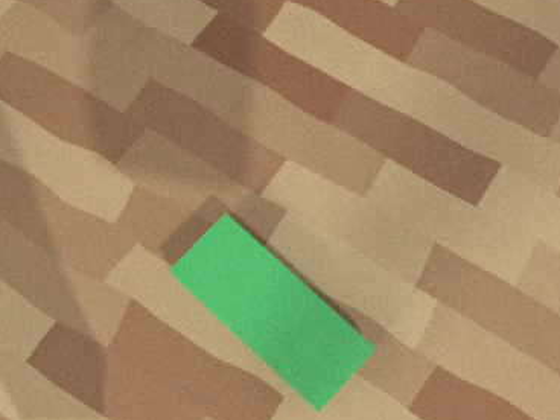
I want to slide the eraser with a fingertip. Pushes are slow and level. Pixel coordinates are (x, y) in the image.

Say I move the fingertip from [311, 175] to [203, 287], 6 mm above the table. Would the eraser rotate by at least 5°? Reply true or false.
true
